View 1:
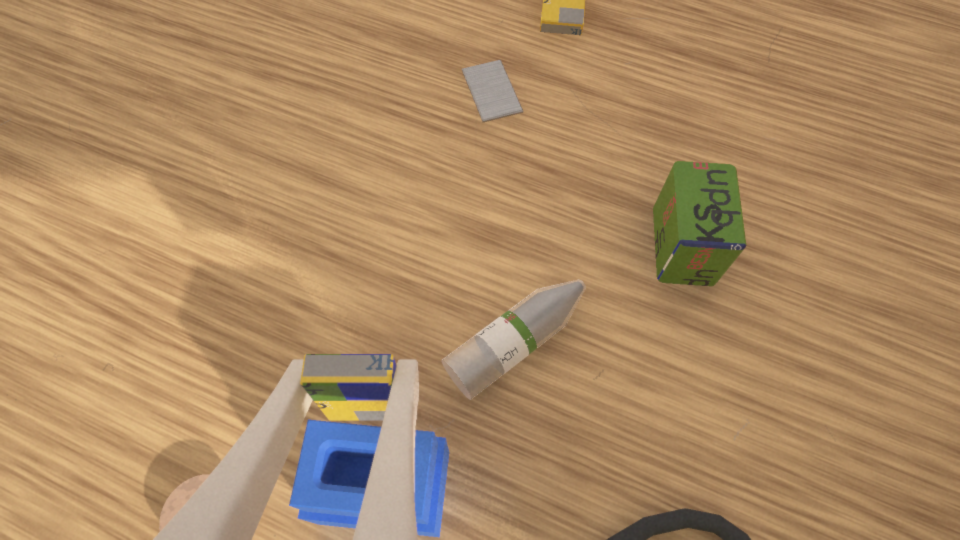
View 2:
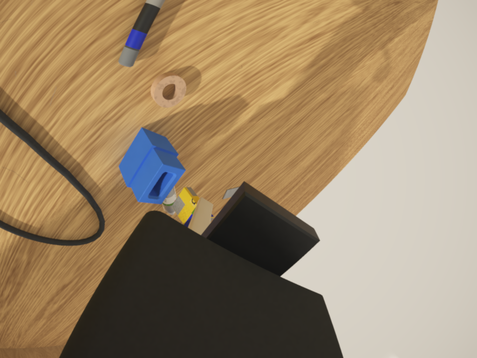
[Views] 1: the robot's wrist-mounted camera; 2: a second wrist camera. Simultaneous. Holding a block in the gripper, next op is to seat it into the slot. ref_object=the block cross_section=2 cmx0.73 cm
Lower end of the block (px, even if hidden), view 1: [367, 407]
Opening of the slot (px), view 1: [363, 467]
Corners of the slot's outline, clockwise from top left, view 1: [325, 444], [407, 452], [402, 491], [317, 482]
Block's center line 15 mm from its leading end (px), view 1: [358, 389]
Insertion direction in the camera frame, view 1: [0.00, 0.44, 0.90]
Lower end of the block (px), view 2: [180, 196]
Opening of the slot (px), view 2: [161, 186]
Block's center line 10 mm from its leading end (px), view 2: [187, 206]
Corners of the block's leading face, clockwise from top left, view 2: [184, 187], [190, 187], [178, 205], [171, 205]
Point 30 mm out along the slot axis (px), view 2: [181, 218]
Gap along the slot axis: 8.5 mm
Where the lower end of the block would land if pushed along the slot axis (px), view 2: [175, 188]
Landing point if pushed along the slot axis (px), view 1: [372, 414]

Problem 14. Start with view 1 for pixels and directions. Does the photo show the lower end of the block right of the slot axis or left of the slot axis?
Right

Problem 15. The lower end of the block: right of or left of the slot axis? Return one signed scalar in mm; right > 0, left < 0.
1.5

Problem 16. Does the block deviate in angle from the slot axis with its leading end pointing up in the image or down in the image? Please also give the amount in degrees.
Down, 3 degrees

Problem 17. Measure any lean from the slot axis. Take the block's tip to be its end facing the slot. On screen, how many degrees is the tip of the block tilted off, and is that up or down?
3°, down

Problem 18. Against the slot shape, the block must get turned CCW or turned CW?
CW

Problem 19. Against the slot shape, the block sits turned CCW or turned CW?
CCW

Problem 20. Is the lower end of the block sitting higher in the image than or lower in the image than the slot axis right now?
Higher
